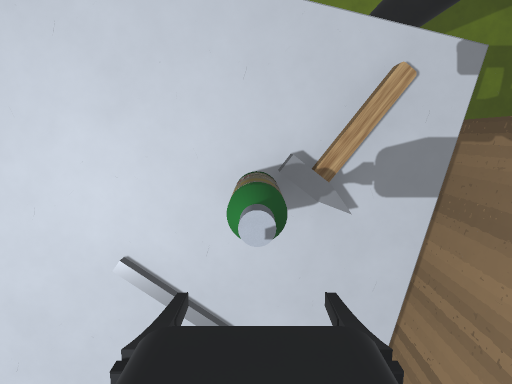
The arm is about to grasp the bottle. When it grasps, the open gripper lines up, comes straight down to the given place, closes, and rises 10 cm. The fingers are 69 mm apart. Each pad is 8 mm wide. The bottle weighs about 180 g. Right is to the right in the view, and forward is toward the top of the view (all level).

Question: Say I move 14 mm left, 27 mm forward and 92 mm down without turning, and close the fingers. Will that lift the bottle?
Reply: No

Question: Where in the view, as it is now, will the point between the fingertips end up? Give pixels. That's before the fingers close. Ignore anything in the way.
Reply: (239, 206)

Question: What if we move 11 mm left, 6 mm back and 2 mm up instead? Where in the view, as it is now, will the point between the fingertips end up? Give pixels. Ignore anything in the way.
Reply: (234, 313)

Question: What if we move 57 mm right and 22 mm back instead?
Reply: (366, 338)
